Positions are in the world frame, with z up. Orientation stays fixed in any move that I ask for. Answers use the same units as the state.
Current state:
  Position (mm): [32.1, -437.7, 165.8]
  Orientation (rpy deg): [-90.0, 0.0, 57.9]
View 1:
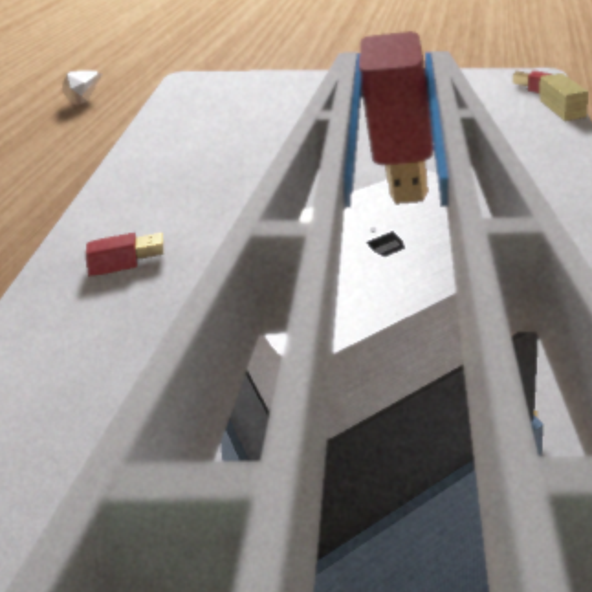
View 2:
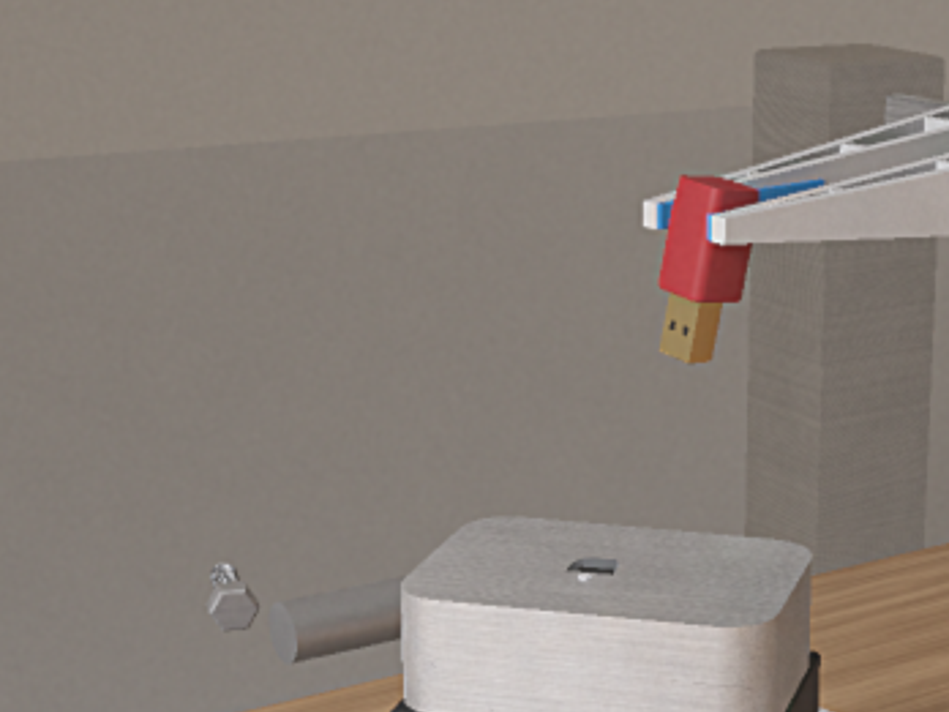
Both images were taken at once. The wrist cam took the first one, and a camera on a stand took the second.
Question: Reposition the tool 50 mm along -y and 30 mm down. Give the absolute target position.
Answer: [32.1, -487.7, 135.8]
